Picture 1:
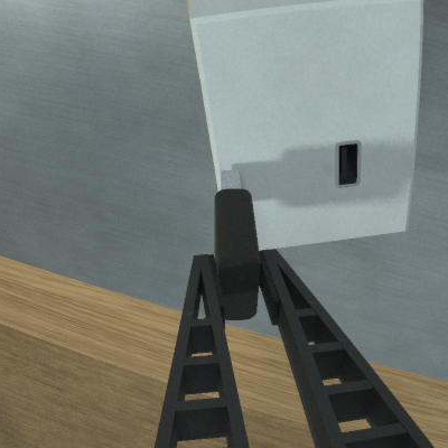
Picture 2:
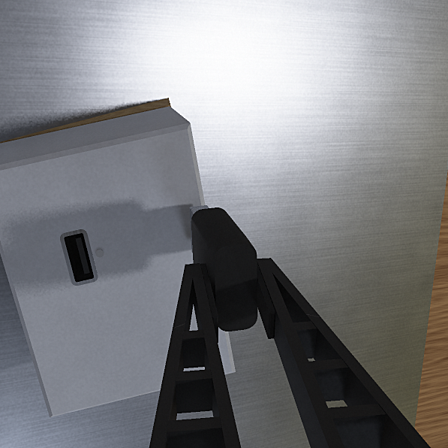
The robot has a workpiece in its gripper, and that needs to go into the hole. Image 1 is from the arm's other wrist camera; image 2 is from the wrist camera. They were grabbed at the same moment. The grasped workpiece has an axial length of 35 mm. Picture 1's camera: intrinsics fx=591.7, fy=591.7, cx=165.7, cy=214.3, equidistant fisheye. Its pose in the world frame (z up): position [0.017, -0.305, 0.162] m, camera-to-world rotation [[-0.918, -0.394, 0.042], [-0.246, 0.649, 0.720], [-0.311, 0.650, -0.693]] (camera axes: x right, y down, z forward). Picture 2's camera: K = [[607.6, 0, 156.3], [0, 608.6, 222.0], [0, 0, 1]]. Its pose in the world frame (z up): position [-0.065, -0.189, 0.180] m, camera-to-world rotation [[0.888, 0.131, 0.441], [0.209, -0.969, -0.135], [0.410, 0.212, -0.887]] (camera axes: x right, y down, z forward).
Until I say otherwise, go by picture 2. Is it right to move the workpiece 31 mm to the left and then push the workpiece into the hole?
No. Roll the workpiece 7° anticlockwise, as seen from its tail end. Then make that move, and slide it straight in.

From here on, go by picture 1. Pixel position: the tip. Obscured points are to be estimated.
(229, 189)

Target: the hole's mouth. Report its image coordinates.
(348, 164)

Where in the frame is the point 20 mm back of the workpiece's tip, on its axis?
(234, 242)

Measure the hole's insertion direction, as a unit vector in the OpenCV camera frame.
[0.01, -0.64, 0.77]

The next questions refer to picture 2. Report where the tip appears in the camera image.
(199, 228)

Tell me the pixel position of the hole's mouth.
(79, 257)

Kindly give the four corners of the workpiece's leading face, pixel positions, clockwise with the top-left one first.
(189, 206), (207, 204), (209, 250), (191, 252)

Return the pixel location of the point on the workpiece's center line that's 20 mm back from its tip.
(218, 259)

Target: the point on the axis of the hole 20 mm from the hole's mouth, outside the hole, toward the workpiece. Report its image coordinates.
(79, 290)

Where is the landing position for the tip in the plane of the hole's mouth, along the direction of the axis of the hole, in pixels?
(197, 225)

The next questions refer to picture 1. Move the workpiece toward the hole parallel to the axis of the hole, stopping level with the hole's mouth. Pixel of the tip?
(229, 183)

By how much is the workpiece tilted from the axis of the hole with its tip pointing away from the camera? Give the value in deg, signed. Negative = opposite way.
2

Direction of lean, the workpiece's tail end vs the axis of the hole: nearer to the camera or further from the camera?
Nearer
